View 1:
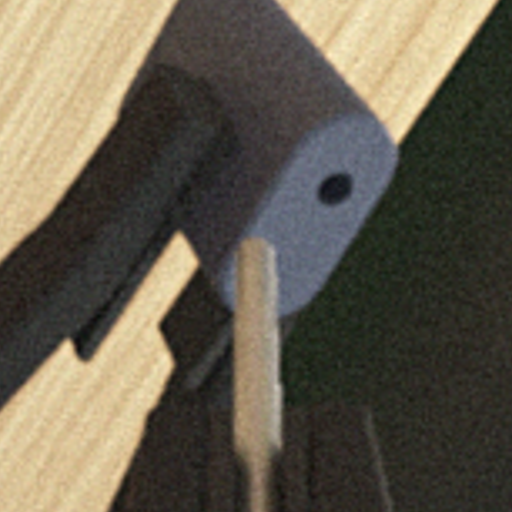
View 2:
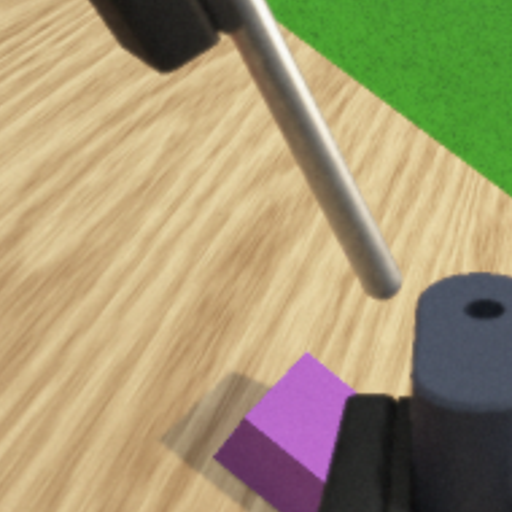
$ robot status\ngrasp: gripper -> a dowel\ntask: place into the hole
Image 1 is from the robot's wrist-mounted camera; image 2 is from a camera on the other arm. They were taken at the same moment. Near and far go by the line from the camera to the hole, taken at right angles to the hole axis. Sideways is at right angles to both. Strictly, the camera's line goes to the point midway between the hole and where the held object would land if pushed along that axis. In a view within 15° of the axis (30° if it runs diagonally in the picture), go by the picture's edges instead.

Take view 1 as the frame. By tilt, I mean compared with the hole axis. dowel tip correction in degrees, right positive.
-17

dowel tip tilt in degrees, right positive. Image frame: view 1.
17

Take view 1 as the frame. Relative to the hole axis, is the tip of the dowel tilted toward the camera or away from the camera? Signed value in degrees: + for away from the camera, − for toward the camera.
14
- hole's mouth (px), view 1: [335, 189]
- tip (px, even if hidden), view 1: [255, 245]
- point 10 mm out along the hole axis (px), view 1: [371, 236]
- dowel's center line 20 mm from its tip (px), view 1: [256, 352]
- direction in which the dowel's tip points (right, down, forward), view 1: [-0.01, -0.60, 0.80]
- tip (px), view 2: [389, 295]
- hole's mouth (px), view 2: [484, 309]
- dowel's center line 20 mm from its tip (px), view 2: [310, 140]
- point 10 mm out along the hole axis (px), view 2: [484, 228]
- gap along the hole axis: 6 mm
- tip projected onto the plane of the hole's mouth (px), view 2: [391, 342]
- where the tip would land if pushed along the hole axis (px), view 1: [236, 218]
